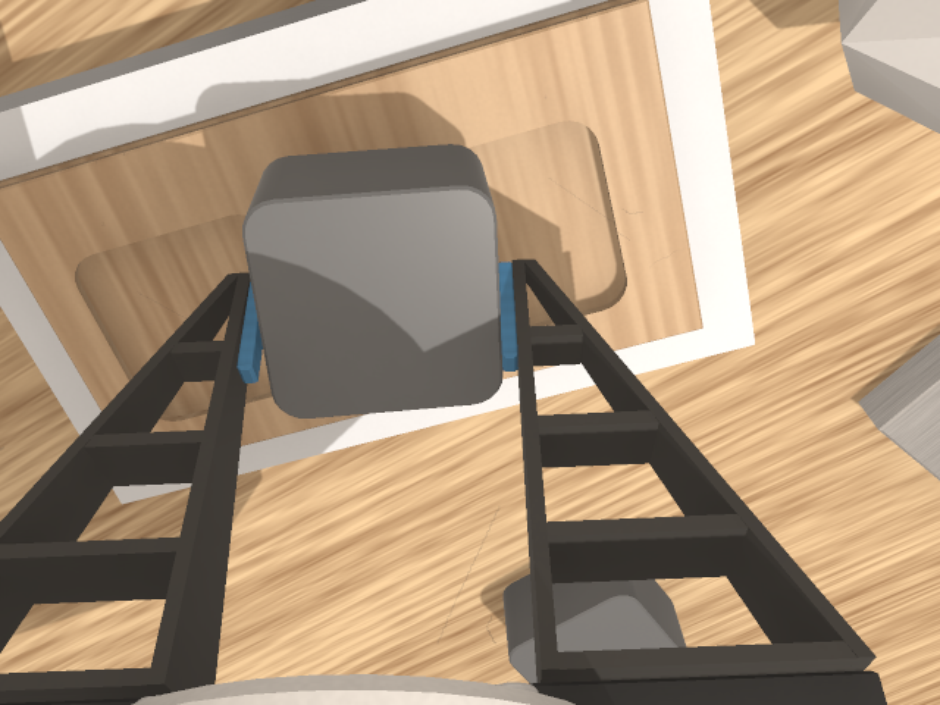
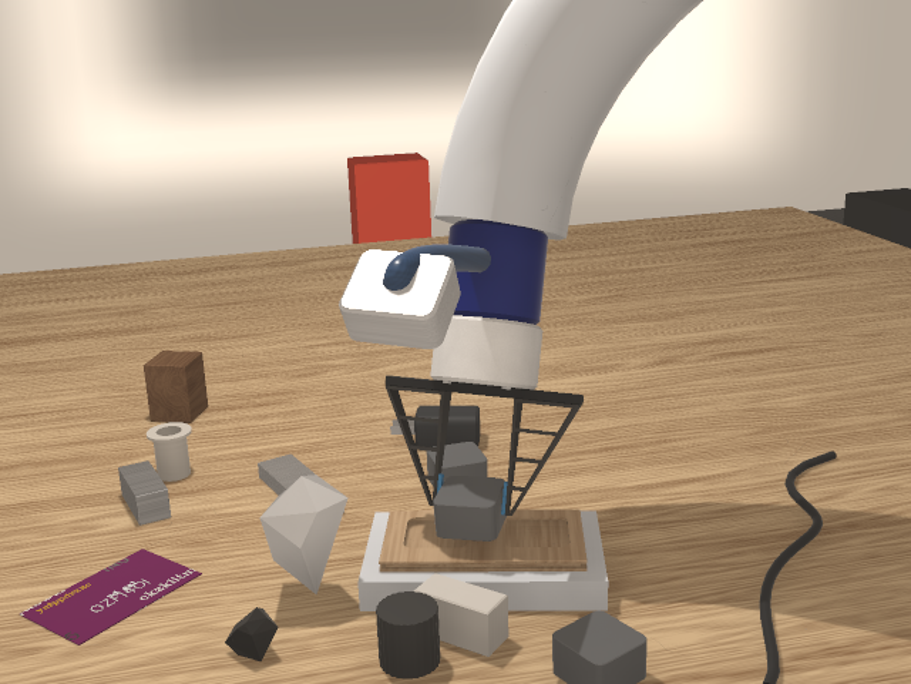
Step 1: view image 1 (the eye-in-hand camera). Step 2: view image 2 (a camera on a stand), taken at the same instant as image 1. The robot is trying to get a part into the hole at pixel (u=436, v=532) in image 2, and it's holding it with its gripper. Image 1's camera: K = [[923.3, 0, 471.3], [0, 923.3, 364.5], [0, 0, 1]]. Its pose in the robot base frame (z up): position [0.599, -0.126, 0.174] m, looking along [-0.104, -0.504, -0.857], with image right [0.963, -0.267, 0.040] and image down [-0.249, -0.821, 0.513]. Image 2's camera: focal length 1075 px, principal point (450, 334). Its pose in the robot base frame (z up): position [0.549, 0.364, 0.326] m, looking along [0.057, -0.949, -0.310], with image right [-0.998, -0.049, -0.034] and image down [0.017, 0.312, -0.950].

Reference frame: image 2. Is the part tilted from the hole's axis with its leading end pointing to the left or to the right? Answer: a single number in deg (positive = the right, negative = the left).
3
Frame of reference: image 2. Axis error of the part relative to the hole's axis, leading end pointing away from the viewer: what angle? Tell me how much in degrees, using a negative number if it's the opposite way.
1
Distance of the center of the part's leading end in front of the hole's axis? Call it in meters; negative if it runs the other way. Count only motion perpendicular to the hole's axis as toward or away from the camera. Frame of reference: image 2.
0.009
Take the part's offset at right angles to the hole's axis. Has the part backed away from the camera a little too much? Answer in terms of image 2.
No
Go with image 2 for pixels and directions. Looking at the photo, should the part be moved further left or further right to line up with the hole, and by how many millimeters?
Further left, 21 mm
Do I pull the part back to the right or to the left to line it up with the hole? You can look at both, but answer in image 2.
left
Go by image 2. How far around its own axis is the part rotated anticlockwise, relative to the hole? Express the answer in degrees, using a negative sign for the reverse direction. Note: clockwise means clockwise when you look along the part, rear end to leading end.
-13
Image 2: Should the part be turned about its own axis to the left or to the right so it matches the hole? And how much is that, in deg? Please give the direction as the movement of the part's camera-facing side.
Right, 13°
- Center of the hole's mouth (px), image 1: (511, 240)
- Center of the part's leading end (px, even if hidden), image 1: (380, 254)
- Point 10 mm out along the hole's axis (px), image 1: (516, 264)
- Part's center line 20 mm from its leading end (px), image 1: (379, 306)
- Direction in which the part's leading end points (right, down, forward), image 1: [-0.08, -0.48, 0.87]
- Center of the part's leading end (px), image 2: (472, 524)
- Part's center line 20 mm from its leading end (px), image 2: (469, 493)
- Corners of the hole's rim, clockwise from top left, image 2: (408, 517), (469, 517), (467, 547), (402, 548)
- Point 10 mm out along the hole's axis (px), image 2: (436, 516)
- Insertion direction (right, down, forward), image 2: [0.03, 0.95, 0.31]
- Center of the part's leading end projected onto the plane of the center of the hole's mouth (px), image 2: (472, 538)
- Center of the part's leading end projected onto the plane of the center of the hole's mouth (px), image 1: (383, 233)
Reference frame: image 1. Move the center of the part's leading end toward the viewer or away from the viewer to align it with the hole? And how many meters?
Away, 0.002 m
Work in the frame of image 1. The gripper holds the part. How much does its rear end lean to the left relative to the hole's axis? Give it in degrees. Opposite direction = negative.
-2
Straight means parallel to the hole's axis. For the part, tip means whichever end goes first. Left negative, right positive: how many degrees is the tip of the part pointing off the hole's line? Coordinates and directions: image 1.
-2°
